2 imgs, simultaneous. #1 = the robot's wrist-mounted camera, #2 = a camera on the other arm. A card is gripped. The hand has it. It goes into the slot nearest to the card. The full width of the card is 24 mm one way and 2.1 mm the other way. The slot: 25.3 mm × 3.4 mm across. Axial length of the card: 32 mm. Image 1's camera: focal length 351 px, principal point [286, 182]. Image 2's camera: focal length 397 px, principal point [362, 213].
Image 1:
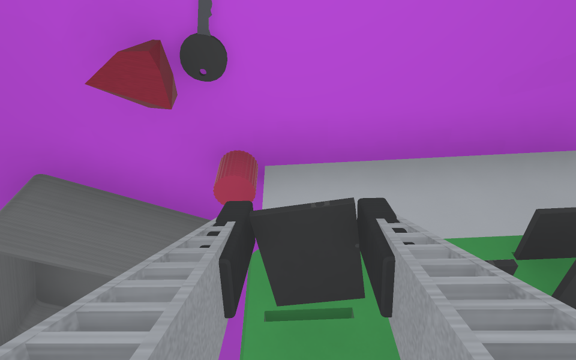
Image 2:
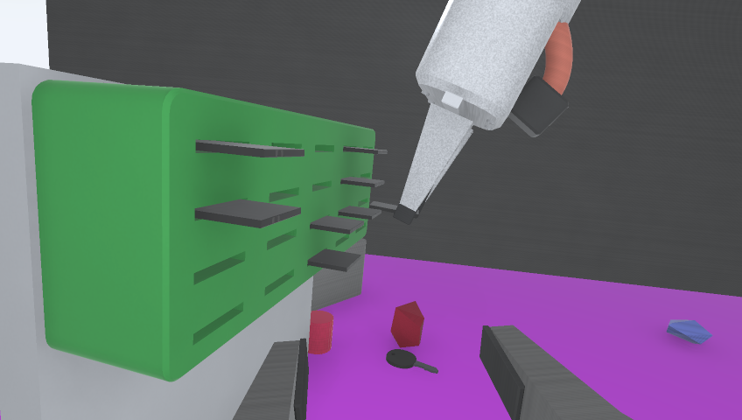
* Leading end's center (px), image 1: [320, 299]
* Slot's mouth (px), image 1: [308, 314]
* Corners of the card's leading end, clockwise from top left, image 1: [277, 300], [364, 292], [365, 298], [277, 306]
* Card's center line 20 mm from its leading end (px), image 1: [309, 245]
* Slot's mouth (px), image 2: [363, 202]
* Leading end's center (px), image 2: [371, 204]
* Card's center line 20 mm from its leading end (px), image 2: [400, 210]
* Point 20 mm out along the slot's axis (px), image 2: [391, 205]
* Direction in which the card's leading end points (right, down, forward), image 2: [-0.98, -0.19, 0.10]
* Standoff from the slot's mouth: 6.4 mm
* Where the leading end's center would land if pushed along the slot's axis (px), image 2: [361, 203]
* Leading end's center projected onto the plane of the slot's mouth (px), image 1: [320, 313]
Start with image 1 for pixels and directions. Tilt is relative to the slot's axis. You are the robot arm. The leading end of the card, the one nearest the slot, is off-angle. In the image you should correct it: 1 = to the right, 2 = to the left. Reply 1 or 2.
2
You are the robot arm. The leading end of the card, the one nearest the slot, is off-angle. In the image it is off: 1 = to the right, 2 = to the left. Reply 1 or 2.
1
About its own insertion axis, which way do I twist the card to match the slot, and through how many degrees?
Counterclockwise, through 2 degrees.
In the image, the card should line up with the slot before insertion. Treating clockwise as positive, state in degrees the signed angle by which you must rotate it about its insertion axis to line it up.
-2°
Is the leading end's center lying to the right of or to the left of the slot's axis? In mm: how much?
Right, 3.3 mm
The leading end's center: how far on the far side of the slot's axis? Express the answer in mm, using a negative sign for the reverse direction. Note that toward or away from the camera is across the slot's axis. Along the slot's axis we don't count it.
0.5
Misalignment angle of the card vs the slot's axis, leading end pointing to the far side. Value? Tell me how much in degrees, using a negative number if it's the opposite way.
-4
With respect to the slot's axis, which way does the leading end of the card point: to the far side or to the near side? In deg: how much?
Near side, 4°
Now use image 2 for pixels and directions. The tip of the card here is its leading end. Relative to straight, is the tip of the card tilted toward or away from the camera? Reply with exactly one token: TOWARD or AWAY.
TOWARD
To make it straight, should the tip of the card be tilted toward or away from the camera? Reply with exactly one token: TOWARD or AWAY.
AWAY
